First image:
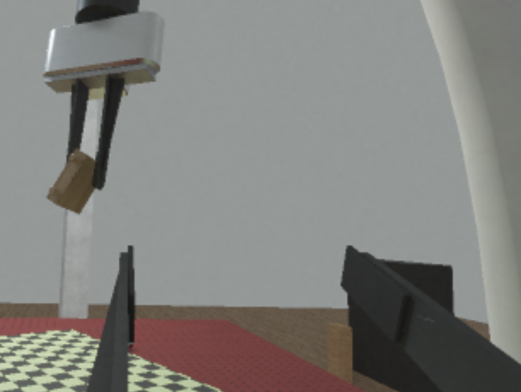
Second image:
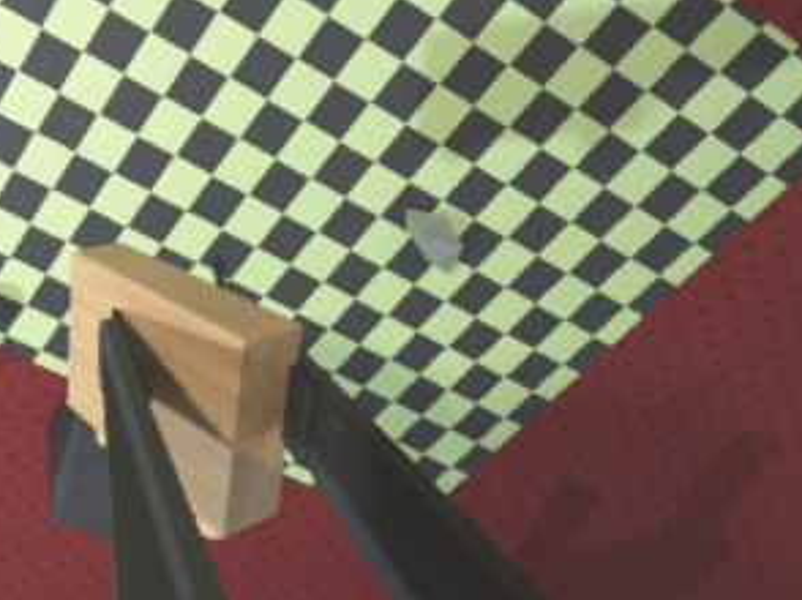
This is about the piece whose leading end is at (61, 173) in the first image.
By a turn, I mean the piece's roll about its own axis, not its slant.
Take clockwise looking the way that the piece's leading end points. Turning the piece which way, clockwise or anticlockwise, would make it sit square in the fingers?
Clockwise

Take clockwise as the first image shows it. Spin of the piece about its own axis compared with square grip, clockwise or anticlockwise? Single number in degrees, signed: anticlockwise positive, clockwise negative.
-28

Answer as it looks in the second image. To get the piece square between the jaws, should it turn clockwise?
Yes

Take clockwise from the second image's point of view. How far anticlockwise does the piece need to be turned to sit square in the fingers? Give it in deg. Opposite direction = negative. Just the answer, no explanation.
-28
